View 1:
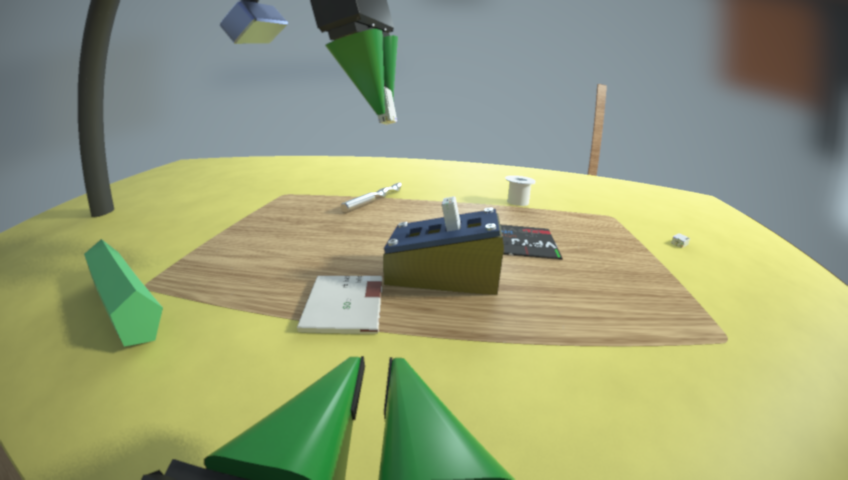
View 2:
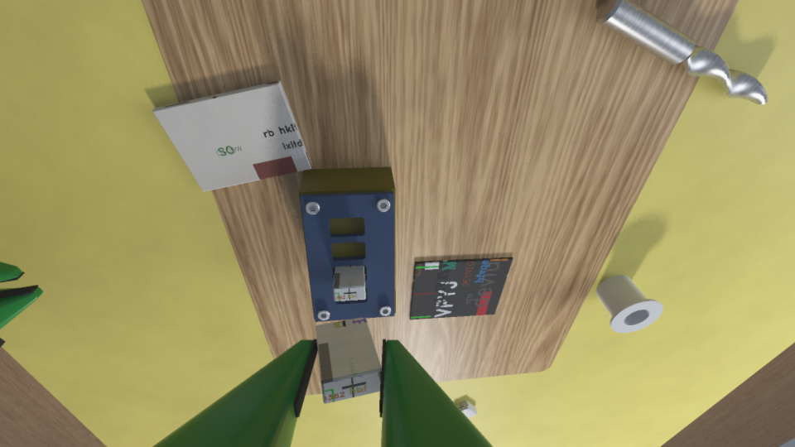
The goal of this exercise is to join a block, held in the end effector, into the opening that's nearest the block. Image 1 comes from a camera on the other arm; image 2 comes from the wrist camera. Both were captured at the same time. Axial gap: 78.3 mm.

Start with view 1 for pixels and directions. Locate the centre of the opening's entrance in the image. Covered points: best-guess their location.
(413, 232)
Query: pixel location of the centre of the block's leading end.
(388, 122)
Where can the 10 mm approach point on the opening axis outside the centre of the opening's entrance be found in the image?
(410, 219)
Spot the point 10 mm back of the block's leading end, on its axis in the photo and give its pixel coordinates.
(385, 108)
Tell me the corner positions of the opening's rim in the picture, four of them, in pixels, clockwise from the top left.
(408, 228), (423, 226), (419, 235), (404, 238)
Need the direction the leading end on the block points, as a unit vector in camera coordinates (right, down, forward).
[0.19, 0.96, 0.22]
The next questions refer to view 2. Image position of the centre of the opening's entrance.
(346, 227)
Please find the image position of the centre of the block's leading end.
(341, 330)
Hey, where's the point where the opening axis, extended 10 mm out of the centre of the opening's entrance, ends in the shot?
(346, 235)
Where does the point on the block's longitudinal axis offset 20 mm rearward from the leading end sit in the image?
(351, 378)
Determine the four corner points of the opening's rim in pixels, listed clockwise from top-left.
(328, 218), (364, 217), (365, 235), (329, 237)
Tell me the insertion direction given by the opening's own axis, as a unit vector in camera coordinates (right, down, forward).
[-0.11, -0.40, 0.91]
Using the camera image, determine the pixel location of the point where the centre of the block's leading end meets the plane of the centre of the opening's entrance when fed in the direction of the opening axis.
(346, 228)
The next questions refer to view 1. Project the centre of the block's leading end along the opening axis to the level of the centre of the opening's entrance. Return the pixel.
(415, 232)
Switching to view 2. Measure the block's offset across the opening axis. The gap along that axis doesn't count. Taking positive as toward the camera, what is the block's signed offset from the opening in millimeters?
-0.9 mm
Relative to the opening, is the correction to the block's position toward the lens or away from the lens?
Toward the lens
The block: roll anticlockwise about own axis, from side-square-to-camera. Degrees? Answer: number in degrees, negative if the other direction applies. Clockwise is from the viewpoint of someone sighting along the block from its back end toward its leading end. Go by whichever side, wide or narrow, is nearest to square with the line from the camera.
-5
